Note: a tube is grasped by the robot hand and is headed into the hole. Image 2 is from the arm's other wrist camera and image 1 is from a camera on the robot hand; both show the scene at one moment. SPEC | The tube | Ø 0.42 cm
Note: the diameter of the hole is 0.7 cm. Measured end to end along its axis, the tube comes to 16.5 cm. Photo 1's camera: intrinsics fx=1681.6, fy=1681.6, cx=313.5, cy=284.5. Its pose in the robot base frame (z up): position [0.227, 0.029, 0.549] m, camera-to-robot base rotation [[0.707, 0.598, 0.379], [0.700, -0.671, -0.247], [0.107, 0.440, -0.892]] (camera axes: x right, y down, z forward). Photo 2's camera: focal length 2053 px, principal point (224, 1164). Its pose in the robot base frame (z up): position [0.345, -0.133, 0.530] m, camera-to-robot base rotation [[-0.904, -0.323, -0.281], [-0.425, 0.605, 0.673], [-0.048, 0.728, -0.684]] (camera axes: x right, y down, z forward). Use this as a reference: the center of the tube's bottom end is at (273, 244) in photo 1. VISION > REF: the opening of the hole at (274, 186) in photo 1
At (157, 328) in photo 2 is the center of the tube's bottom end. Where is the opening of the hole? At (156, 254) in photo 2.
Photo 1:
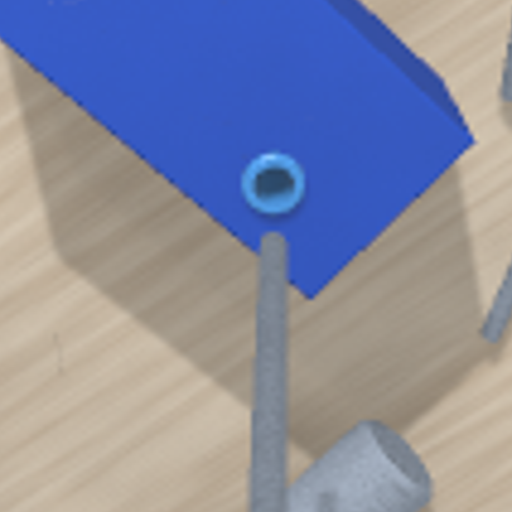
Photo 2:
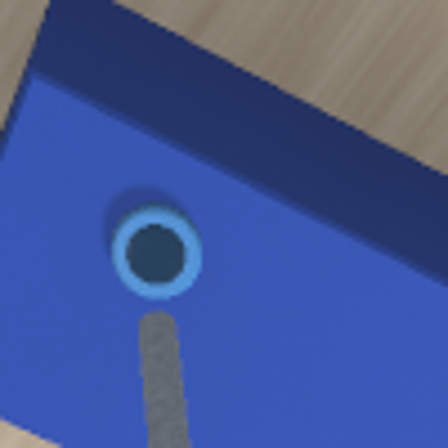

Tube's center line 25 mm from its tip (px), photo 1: (272, 301)
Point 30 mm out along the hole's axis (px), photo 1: (291, 263)
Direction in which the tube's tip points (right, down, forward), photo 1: [-0.02, -0.34, 0.94]
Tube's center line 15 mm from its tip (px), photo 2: (165, 403)
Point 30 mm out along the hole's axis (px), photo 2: (136, 375)
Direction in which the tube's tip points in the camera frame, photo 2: [-0.07, -0.77, 0.63]
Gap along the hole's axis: 22 mm
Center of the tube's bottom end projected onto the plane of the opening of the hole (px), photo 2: (170, 244)
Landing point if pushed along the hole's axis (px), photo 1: (262, 190)
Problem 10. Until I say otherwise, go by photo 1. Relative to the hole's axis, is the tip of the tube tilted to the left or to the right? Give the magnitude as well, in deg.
4 deg right
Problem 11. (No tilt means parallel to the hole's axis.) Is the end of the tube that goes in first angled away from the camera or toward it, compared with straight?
away
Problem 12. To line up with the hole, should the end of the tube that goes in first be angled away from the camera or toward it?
toward
